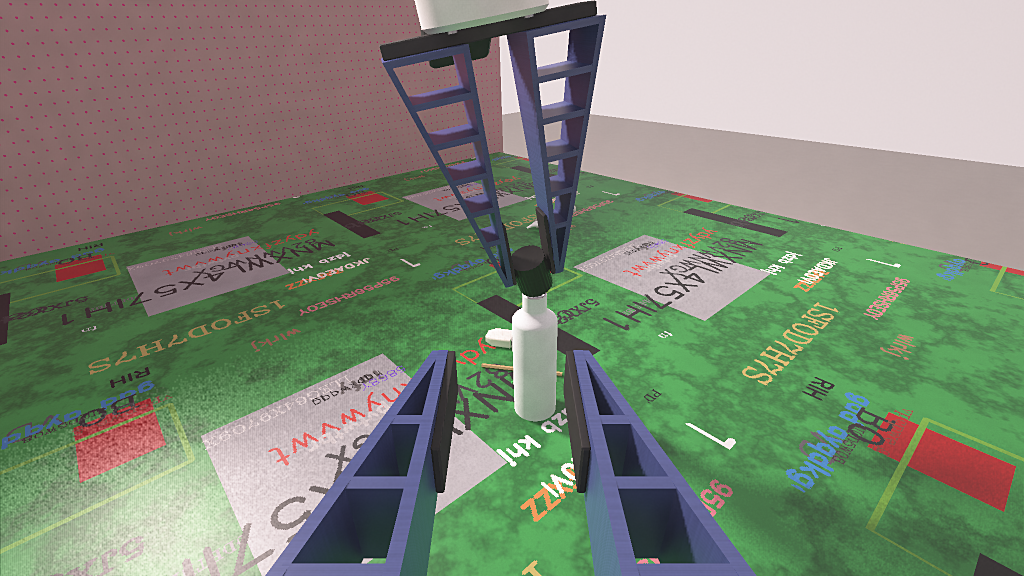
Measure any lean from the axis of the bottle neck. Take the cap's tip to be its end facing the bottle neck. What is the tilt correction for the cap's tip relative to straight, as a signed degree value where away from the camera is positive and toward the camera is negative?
-20°

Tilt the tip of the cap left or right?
Left
